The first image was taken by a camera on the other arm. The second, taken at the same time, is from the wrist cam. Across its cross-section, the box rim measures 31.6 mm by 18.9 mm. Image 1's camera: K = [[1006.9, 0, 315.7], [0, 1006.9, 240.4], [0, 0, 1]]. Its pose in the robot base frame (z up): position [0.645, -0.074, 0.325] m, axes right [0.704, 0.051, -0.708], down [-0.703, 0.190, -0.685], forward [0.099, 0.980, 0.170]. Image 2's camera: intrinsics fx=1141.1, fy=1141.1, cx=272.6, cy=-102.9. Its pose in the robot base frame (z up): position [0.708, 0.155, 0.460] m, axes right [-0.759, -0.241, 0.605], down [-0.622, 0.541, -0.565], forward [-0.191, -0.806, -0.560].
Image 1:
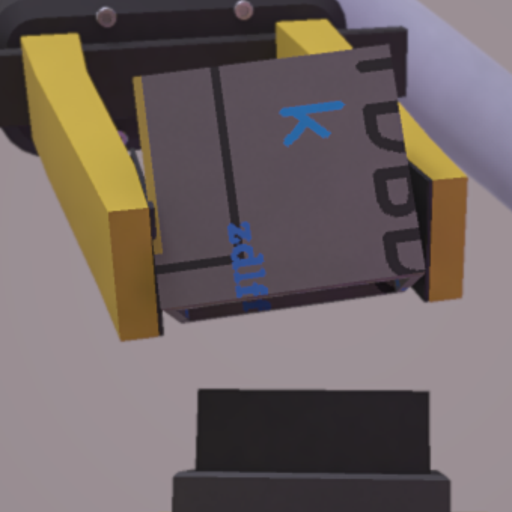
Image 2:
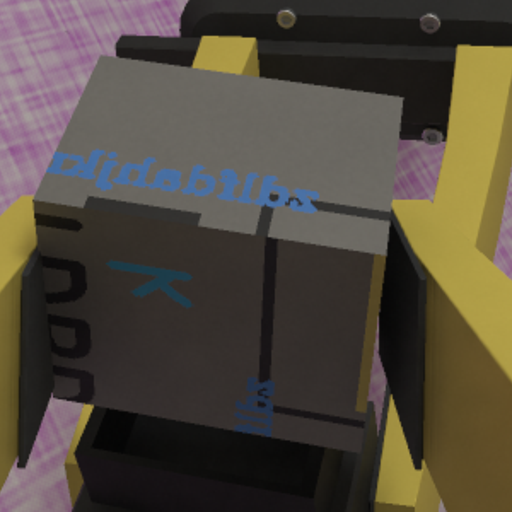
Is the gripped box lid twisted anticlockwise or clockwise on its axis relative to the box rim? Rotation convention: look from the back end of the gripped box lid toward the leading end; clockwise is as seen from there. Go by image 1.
Anticlockwise

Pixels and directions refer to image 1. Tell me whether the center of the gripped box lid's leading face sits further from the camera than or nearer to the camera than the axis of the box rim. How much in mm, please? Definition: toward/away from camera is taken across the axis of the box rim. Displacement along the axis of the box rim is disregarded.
Nearer, 0.5 mm

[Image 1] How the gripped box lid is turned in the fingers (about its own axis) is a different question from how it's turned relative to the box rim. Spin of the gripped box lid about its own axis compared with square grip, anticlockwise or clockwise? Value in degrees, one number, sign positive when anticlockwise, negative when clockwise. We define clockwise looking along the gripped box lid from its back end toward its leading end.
-11

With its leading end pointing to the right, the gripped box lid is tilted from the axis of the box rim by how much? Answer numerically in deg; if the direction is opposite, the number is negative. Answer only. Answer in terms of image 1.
9

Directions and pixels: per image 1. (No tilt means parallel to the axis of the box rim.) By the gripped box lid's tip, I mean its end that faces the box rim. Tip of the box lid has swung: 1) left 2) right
2

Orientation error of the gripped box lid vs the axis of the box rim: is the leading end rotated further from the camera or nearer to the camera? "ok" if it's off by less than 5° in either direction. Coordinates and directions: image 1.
ok

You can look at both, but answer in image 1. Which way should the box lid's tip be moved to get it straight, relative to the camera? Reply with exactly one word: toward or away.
toward

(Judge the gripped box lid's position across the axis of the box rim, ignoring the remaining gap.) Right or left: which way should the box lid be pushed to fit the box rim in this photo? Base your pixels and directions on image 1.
It should be pushed to the right.
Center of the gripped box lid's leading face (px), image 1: [293, 300]
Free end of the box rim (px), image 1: [317, 392]
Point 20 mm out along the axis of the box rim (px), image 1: [318, 256]
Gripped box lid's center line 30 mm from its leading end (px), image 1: [266, 105]
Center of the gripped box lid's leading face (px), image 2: [225, 341]
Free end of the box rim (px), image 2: [212, 406]
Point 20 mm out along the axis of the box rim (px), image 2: [187, 307]
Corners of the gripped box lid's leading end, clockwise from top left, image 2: [111, 245], [379, 288], [360, 455], [53, 399]
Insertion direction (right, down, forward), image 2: [0.12, 0.84, 0.53]
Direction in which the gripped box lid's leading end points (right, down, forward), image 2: [-0.04, 0.85, 0.53]
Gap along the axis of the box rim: 13.2 mm
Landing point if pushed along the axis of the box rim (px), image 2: [239, 405]
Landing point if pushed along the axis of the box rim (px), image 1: [292, 392]
